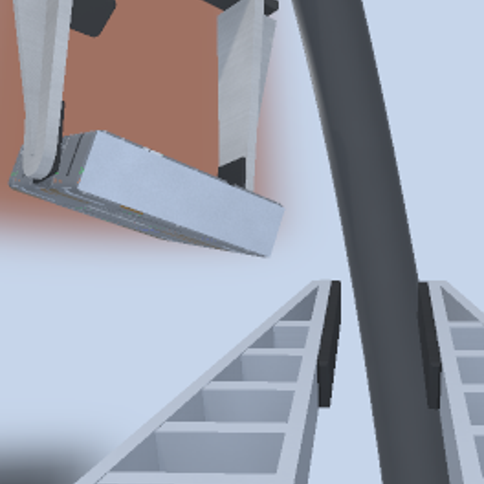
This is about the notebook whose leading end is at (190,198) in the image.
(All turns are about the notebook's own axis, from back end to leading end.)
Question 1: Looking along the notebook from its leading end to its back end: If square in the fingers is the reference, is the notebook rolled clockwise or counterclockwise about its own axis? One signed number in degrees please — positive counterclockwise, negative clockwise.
-8

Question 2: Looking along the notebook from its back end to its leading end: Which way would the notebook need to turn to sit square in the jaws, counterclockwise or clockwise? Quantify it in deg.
clockwise, 8°

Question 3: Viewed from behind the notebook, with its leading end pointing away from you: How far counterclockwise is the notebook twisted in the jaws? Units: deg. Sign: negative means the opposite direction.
+8

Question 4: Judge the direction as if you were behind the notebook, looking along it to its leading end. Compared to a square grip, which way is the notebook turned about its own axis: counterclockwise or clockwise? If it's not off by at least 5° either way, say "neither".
counterclockwise
